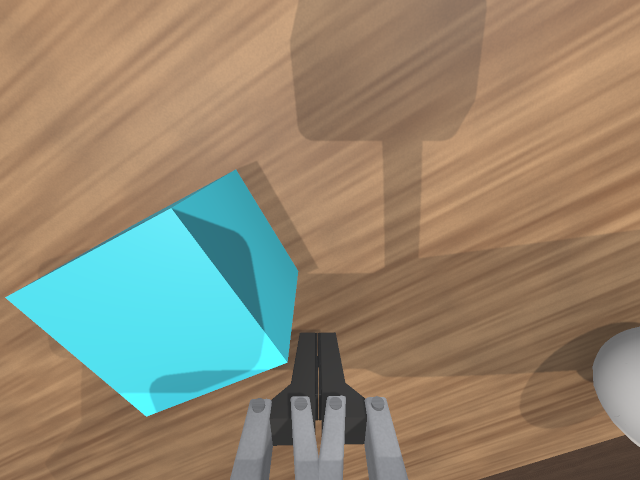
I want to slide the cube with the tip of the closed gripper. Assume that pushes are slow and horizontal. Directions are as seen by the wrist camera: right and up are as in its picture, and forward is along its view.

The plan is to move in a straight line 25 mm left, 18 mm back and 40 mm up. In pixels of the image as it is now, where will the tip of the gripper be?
[259, 269]

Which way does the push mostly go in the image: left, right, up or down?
up

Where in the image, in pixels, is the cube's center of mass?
[195, 280]

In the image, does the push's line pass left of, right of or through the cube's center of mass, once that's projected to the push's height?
Right of it

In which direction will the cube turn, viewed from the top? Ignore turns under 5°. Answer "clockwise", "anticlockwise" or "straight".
anticlockwise
